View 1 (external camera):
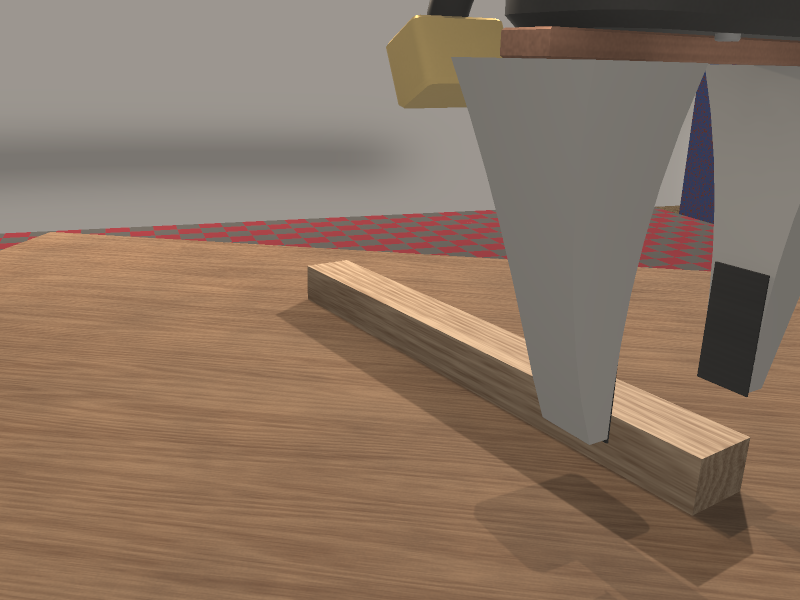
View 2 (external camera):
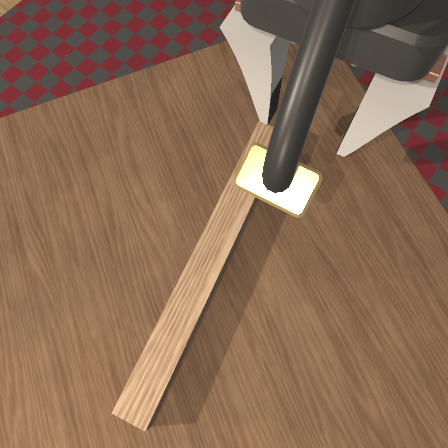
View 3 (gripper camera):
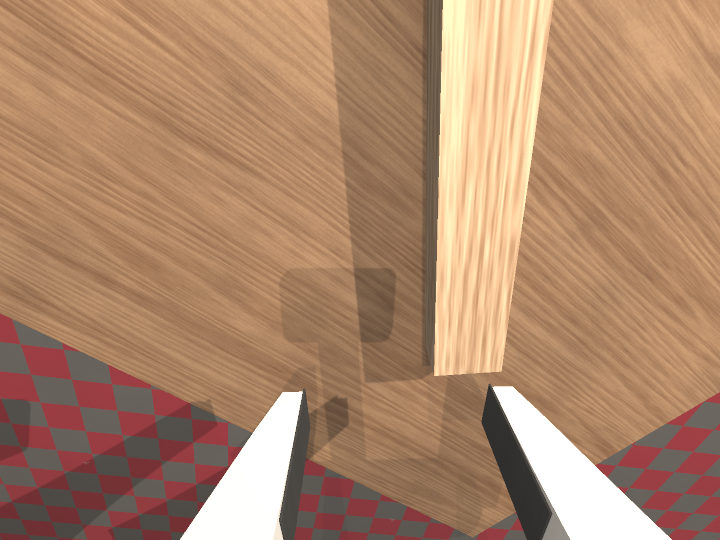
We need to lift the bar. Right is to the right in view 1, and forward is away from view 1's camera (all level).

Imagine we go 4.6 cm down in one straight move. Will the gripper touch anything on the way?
Yes.
